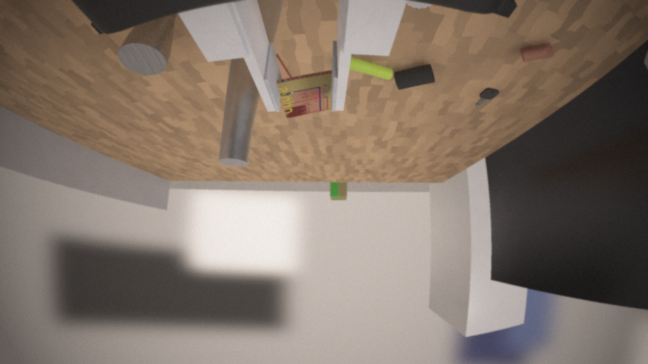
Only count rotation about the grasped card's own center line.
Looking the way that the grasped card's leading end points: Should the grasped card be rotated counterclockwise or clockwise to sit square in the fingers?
Clockwise
